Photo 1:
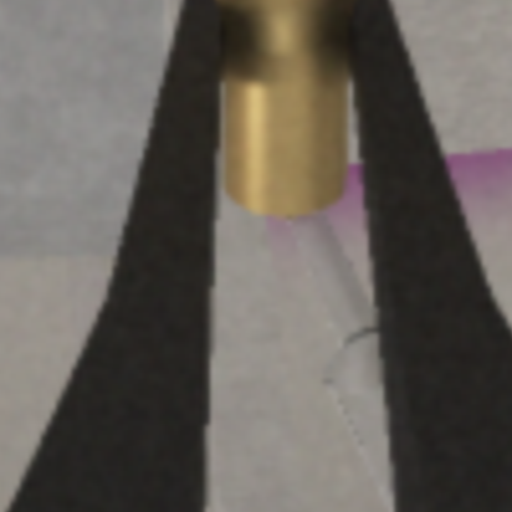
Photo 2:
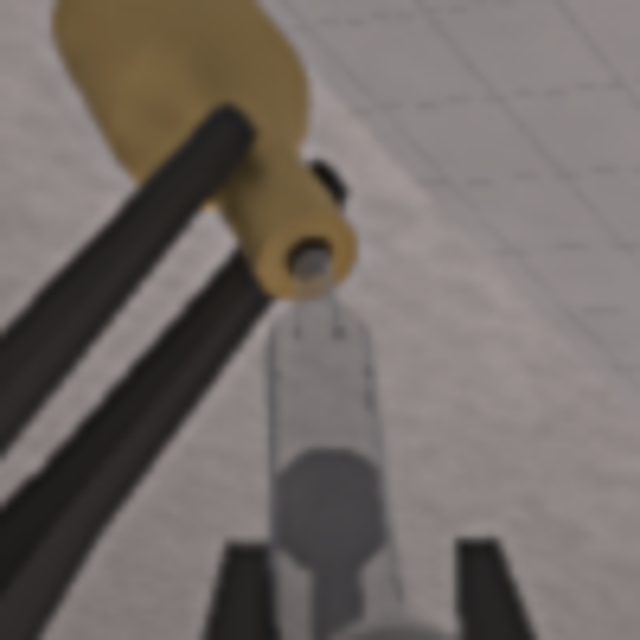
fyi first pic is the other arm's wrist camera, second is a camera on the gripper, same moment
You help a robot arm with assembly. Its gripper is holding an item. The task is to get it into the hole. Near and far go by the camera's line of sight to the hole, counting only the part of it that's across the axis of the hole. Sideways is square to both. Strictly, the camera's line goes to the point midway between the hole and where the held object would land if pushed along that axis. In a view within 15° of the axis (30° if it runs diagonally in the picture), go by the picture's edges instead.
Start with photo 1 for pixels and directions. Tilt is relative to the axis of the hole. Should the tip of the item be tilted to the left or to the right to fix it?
The tip should be tilted to the right.
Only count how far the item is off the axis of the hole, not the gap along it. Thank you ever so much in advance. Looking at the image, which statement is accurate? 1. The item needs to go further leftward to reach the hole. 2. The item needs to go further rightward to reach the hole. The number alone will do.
1
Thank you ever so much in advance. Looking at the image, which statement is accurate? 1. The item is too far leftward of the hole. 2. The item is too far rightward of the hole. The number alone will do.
2
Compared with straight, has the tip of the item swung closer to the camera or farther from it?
farther
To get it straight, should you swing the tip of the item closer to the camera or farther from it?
closer
